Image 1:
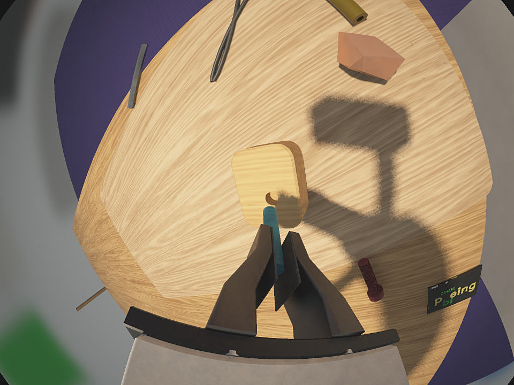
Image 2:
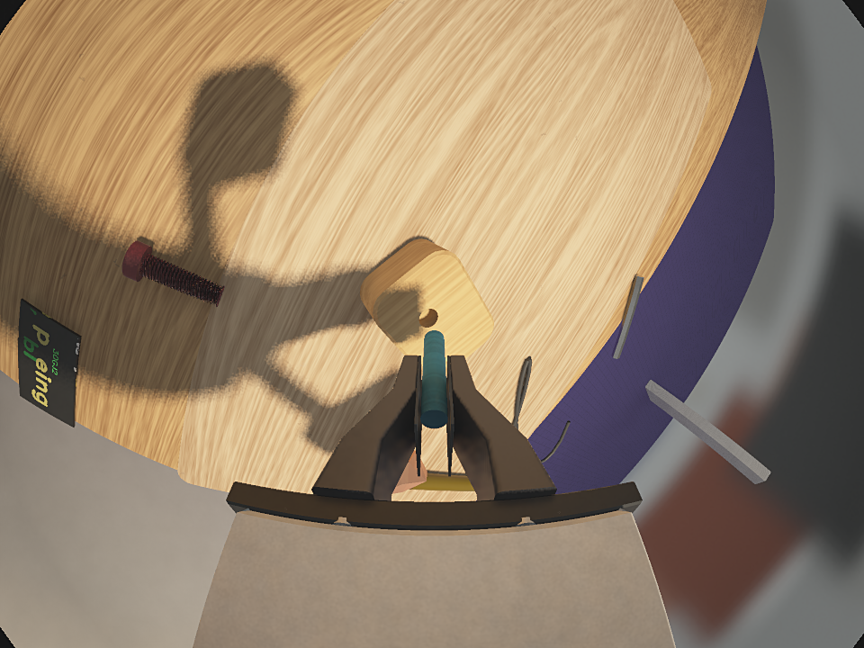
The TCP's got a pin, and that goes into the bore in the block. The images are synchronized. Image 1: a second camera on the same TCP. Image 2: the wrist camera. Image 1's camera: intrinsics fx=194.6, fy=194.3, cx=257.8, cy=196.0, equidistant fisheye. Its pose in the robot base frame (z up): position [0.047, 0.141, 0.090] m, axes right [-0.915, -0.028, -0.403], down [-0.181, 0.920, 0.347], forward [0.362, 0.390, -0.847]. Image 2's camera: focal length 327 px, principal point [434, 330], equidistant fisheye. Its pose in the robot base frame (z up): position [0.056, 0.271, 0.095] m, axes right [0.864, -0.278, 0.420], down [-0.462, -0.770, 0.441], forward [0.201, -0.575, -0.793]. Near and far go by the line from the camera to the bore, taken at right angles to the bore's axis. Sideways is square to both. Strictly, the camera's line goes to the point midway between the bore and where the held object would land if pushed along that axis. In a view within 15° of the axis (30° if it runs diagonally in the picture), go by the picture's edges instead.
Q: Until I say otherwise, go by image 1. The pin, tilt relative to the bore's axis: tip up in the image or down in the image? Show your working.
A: Tip at [269, 211]
10 mm back along its center line: [270, 221]
If it were straight, that would be at [263, 219]
The difference has a component of 1.8 px down in the image
At about 1.59 px/mm, that's 1.8 / 1.59 = 1.1 mm
Its tail end leans asin(1.1 / 10) = 6° that way, so its tip points up in the image
=> Up
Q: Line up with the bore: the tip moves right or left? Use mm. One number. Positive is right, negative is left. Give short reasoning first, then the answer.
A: Tip at [269, 211], bore at [271, 198]
Gap along the axis ≈ 16.5 mm
Pushed straight in, it lands at [278, 201]
Its miss has a component of 7.0 px right
Scale that way ≈ 1.44 px/mm
Offset = 7.0 / 1.44 = 4.9 mm
=> -4.9
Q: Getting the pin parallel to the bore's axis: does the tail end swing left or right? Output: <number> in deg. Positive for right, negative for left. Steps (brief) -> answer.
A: Tip at [269, 211]
10 mm back along its center line: [270, 221]
If it were straight, that would be at [263, 219]
The difference has a component of 7.0 px right
At about 1.73 px/mm, that's 7.0 / 1.73 = 4.0 mm
Its tail end leans asin(4.0 / 10) = 24° that way, so its tip points left
=> -24
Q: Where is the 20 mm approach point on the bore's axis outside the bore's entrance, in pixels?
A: [259, 210]
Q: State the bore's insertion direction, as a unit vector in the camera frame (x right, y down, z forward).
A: [0.40, -0.35, 0.85]
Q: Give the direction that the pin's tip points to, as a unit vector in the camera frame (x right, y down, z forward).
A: [0.00, -0.48, 0.88]
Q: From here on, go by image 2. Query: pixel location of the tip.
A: [434, 338]
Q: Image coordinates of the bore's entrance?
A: [428, 318]
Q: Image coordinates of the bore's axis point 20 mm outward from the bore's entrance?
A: [449, 339]
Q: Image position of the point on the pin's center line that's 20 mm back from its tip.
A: [434, 369]
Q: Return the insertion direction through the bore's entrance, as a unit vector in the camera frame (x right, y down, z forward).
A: [-0.42, -0.44, 0.79]
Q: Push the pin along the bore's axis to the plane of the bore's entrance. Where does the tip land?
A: [418, 321]
